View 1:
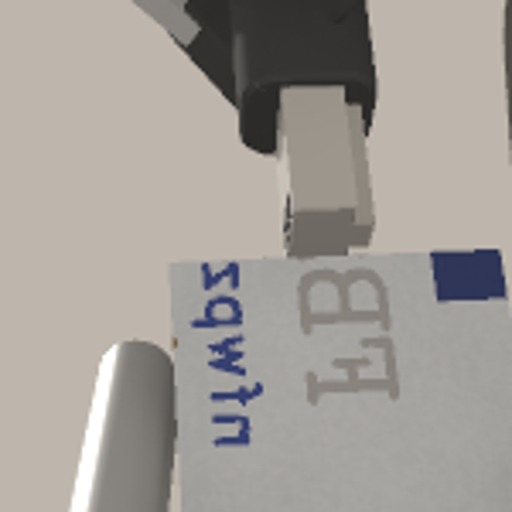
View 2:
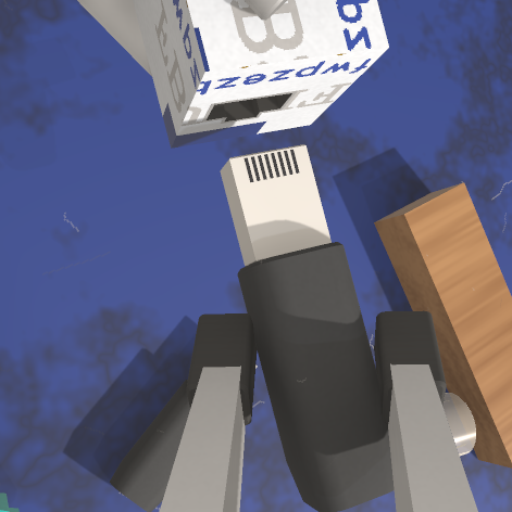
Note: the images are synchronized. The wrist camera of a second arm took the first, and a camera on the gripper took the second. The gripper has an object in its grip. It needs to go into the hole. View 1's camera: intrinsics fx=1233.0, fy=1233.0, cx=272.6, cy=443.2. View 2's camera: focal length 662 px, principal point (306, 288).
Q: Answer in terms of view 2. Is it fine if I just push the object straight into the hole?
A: Yes. It's lined up and straight, so guide it straight in.
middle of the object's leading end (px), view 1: (320, 238)
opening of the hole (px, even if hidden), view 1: (328, 302)
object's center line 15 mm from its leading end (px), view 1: (308, 119)
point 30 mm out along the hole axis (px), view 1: (303, 63)
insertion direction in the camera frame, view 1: [0.08, 0.93, -0.36]
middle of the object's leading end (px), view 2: (262, 156)
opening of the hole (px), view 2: (248, 106)
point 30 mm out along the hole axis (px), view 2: (300, 305)
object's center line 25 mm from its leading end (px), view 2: (305, 322)
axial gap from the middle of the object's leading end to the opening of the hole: 8 mm
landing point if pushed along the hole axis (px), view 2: (249, 106)
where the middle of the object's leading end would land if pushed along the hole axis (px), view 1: (327, 302)
